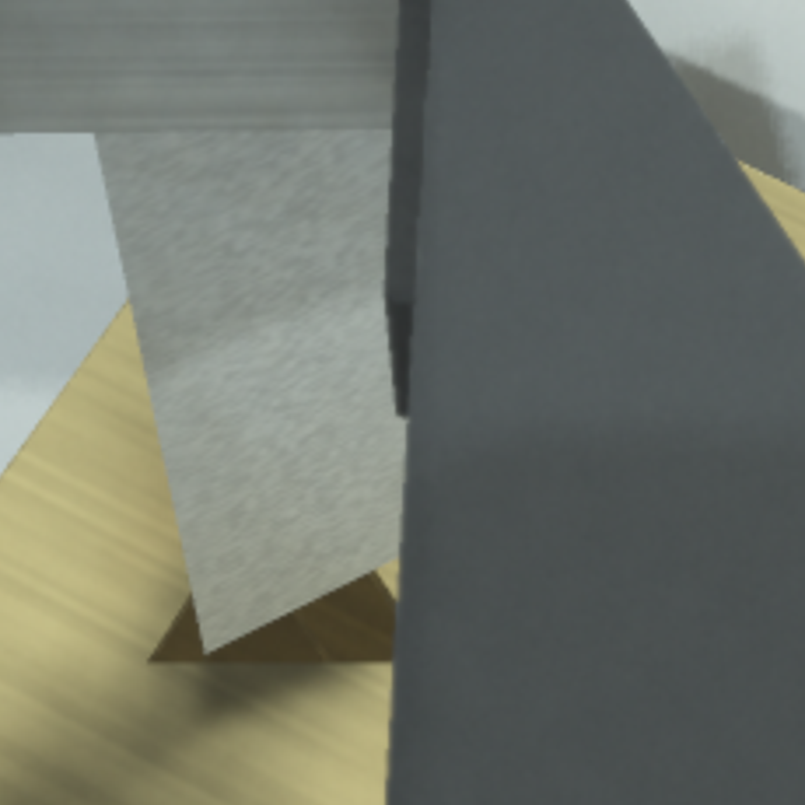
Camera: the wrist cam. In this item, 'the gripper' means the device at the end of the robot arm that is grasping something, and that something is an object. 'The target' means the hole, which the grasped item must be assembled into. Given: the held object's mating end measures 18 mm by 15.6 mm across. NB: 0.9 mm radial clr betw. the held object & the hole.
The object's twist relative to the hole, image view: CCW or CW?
CCW
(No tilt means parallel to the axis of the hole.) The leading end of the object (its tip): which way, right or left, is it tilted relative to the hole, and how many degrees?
Right, 11°
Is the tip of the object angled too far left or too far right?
Too far right
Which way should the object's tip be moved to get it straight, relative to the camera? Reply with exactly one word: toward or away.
away
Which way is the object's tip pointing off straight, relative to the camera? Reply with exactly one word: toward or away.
toward
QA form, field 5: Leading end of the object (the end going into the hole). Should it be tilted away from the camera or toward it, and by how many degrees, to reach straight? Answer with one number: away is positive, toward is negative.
3°
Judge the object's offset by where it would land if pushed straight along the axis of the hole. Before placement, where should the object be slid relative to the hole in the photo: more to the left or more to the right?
It should be slid more to the right.
